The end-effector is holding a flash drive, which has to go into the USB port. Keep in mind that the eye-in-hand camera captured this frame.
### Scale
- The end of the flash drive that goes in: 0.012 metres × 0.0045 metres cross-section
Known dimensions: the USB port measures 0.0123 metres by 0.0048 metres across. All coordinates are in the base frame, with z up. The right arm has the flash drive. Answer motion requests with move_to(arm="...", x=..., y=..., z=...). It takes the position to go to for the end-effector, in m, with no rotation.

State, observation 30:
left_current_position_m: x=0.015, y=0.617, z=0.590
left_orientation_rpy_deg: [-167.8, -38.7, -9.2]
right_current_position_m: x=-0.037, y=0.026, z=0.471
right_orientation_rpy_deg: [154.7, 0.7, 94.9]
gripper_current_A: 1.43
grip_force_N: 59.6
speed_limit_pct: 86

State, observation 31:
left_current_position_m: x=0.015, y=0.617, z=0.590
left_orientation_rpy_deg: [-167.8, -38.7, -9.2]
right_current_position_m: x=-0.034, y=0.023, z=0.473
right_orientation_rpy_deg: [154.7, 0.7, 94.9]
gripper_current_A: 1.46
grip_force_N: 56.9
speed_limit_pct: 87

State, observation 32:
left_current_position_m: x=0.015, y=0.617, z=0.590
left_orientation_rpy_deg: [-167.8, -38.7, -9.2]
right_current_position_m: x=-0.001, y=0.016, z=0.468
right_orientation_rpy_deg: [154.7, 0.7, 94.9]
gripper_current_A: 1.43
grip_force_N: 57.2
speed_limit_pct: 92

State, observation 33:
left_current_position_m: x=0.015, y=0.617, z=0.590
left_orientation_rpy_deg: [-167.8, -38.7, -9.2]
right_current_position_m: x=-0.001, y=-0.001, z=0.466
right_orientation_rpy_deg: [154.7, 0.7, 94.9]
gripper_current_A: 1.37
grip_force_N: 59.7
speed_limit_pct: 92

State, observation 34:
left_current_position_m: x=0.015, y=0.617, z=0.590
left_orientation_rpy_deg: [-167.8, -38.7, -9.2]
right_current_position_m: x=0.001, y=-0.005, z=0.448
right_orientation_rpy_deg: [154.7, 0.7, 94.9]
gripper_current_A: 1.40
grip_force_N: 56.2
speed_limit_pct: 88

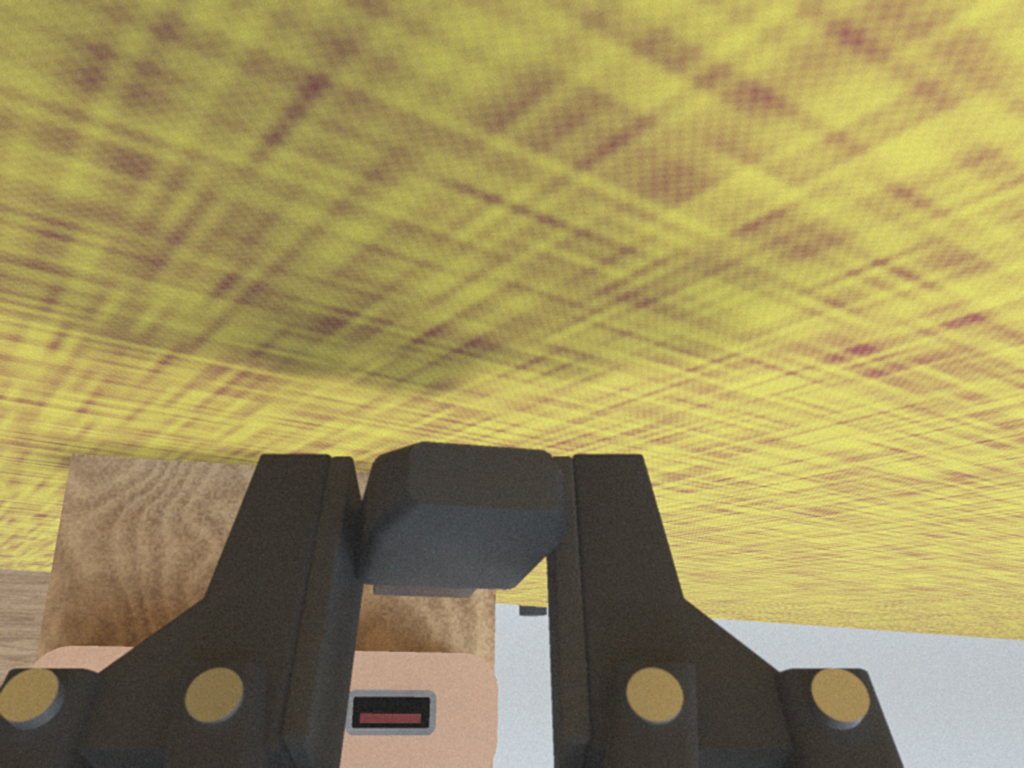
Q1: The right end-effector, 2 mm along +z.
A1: move_to(arm="right", x=0.001, y=-0.005, z=0.450)
